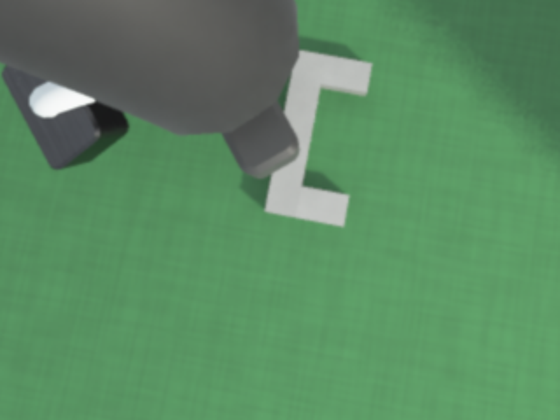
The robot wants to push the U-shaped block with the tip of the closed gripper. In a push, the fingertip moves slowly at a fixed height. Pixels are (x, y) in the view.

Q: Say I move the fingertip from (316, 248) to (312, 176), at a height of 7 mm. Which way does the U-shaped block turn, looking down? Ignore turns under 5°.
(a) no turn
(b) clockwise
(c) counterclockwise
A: a
